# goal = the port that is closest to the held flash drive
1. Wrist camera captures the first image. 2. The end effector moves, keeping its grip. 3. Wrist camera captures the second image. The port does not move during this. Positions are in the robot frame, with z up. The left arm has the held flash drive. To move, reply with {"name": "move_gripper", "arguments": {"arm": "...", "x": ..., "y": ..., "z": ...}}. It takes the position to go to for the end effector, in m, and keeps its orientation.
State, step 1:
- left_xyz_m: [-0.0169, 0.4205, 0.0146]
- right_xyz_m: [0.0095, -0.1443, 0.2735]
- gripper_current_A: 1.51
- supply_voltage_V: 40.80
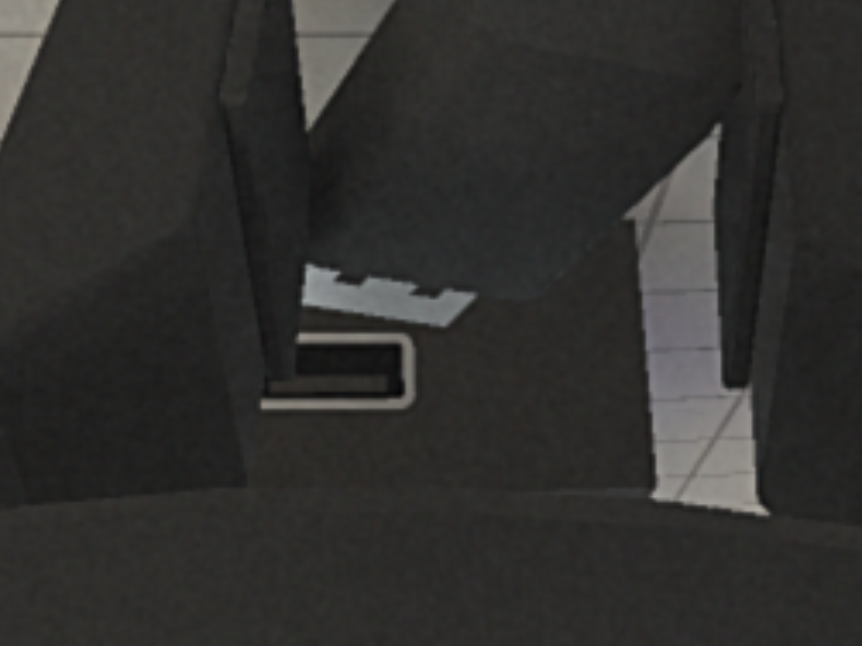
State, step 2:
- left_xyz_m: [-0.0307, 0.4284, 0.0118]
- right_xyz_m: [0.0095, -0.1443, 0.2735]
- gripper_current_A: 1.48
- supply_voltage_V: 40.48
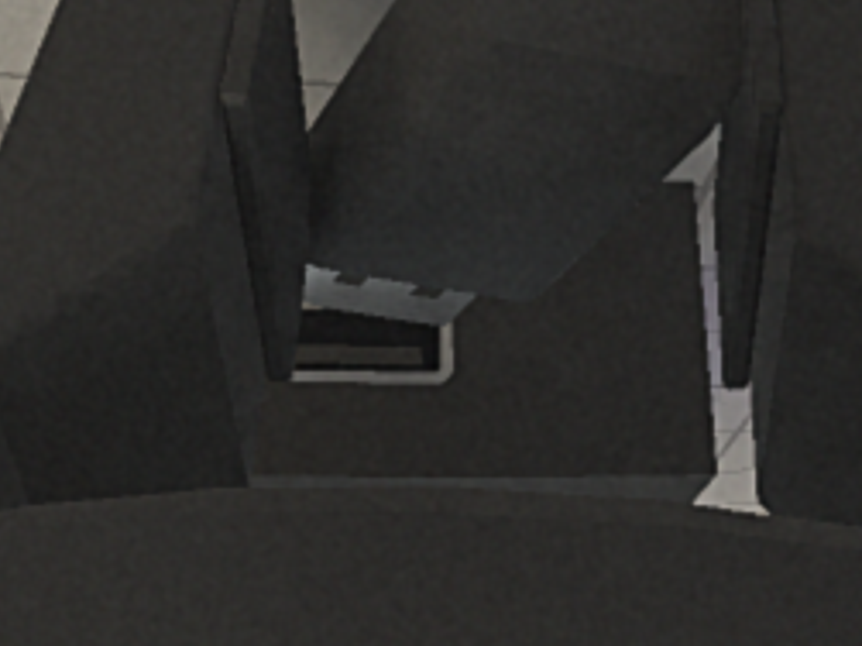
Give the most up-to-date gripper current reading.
1.48 A
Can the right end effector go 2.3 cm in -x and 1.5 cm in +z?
{"name": "move_gripper", "arguments": {"arm": "right", "x": -0.0135, "y": -0.1443, "z": 0.2885}}
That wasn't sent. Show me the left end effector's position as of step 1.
[-0.0169, 0.4205, 0.0146]
